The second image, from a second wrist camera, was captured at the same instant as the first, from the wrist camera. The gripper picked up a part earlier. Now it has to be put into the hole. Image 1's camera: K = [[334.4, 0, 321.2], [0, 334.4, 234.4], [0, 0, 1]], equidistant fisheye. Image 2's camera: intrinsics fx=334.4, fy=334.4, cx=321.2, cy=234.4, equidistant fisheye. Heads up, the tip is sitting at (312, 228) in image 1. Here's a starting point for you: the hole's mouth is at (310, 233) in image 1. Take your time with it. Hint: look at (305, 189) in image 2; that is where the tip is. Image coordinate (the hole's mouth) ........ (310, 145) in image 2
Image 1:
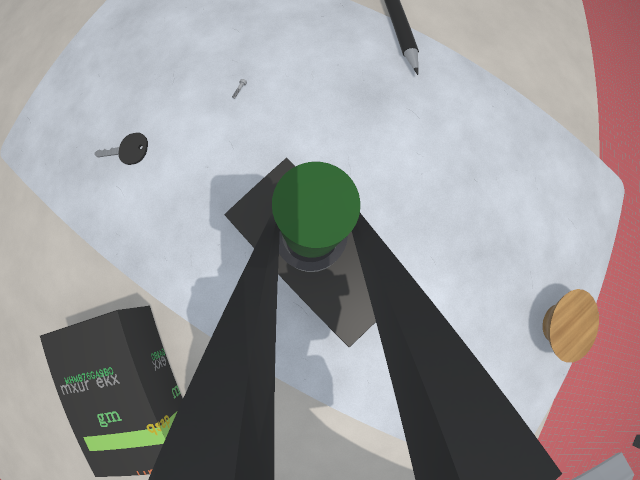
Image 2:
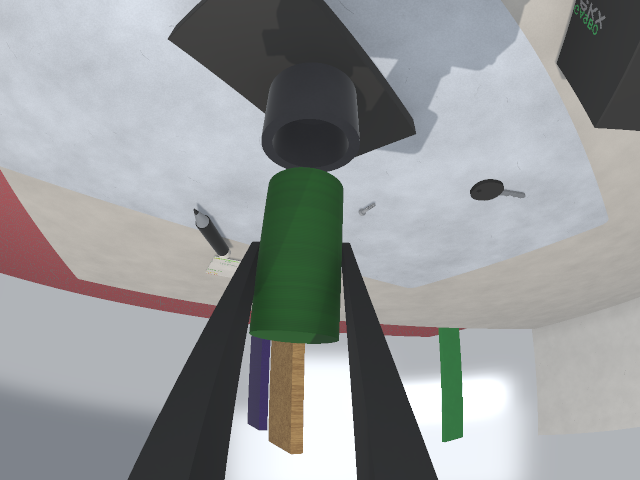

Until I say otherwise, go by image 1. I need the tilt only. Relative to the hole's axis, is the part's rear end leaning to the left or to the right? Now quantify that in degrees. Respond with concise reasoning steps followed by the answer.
Tip at (312, 228)
50 mm back along its center line: (315, 205)
If it were straight, that would be at (309, 204)
The difference has a component of 6.0 px to the right
At about 3.14 px/mm, that's 6.0 / 3.14 = 1.9 mm
Its rear end leans asin(1.9 / 50) = 2° that way, so its tip points to the left
So: 2 degrees right
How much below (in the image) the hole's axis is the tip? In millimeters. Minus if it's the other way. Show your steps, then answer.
Tip at (312, 228), hole at (310, 233)
Gap along the axis ≈ 21.8 mm
Pushed straight in, it lands at (312, 234)
Its miss has a component of 0.9 px toward the bottom of the picture
Scale that way ≈ 1.87 px/mm
Offset = 0.9 / 1.87 = 0.5 mm
So: 0.5
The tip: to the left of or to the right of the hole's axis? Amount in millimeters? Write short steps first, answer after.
Tip at (312, 228), hole at (310, 233)
Gap along the axis ≈ 21.8 mm
Pushed straight in, it lands at (312, 234)
Its miss has a component of 2.0 px to the right
Scale that way ≈ 1.89 px/mm
Offset = 2.0 / 1.89 = 1.1 mm
So: 1.1 mm right
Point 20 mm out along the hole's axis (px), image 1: (309, 227)
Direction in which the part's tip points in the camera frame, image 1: [-0.05, 0.12, 0.99]
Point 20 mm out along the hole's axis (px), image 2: (308, 186)
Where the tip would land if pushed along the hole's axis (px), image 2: (307, 144)
